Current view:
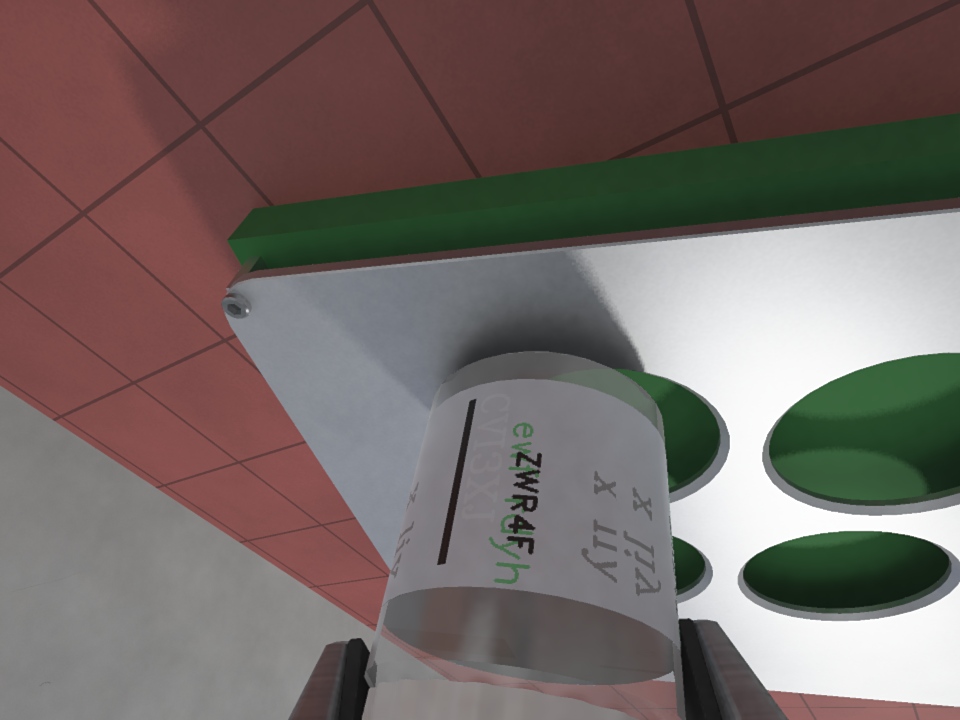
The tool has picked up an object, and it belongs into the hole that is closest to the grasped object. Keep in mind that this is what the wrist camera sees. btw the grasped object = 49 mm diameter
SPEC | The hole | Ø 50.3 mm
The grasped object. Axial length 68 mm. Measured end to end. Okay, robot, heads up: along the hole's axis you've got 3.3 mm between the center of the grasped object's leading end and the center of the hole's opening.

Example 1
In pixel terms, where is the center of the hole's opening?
(605, 449)
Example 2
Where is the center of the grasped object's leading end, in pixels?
(544, 420)
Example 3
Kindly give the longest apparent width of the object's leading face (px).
210 px
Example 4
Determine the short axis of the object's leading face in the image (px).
121 px
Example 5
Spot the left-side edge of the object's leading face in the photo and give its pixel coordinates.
(443, 414)
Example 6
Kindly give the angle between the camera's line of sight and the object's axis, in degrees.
55°
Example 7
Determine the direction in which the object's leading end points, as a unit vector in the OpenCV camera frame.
[0.15, -0.74, 0.65]
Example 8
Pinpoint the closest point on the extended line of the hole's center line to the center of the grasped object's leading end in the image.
(605, 461)
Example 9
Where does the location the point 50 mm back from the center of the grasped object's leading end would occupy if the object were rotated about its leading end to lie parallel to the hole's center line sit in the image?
(524, 670)
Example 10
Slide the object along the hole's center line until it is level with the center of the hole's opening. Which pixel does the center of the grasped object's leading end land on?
(545, 409)
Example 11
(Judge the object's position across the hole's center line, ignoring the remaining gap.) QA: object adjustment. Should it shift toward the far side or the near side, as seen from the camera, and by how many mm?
Far side, 13.4 mm
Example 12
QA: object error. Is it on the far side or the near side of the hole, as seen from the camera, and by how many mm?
Near side, 13.4 mm
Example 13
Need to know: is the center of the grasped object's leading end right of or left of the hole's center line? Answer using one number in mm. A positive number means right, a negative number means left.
-13.7
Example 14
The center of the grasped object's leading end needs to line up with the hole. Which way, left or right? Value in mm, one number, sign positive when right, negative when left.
13.7
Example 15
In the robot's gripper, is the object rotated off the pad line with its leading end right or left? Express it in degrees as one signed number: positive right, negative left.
11
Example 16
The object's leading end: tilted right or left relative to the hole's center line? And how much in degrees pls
Right, 1°
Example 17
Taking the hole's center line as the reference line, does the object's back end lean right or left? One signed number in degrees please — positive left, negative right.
1
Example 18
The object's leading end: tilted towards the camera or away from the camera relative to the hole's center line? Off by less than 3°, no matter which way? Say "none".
Towards
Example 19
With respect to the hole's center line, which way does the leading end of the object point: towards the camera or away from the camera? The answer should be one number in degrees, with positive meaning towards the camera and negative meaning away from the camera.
4
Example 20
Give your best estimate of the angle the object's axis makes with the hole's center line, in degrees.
4°
